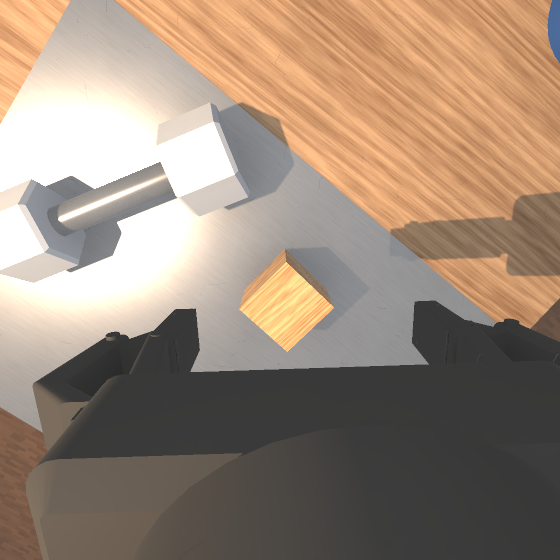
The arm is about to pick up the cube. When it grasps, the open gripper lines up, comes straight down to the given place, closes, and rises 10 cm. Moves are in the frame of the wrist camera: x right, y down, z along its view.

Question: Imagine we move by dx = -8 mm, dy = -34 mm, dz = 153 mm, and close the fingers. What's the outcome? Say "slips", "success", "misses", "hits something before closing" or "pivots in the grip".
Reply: slips

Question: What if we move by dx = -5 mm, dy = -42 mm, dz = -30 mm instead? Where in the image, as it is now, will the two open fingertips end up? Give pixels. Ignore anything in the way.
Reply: (164, 221) and (428, 212)

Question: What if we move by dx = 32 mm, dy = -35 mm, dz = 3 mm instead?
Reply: (273, 248) and (484, 241)
